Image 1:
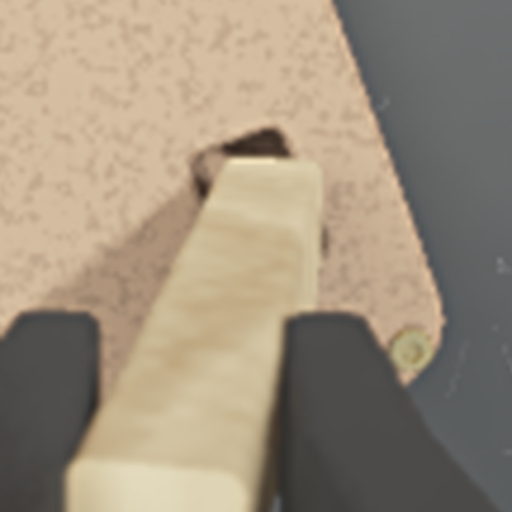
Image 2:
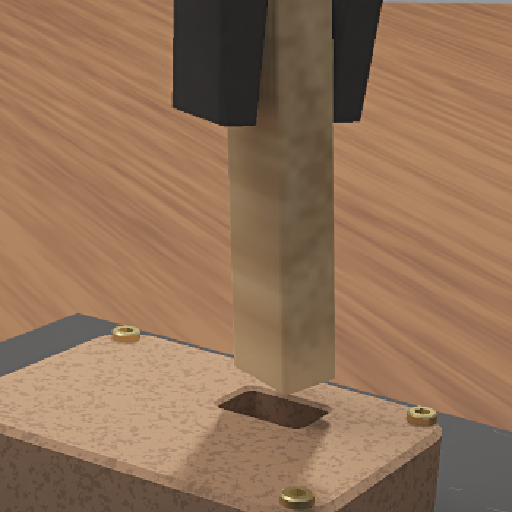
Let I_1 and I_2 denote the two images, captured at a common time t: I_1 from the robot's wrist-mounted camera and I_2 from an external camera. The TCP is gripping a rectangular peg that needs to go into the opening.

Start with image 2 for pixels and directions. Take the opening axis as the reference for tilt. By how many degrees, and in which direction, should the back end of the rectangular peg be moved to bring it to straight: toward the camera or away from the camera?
4°, away from the camera

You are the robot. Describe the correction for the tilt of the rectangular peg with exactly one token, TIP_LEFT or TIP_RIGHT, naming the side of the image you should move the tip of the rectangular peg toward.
TIP_LEFT

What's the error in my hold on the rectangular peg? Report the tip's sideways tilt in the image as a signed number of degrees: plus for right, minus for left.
5°

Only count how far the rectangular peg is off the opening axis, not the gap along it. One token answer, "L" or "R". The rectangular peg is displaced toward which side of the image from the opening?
R

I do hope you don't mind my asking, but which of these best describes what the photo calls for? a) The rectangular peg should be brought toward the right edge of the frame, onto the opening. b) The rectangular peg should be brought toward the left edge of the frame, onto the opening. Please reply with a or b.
b

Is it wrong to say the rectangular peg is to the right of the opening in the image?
No

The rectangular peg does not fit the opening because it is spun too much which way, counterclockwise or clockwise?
clockwise
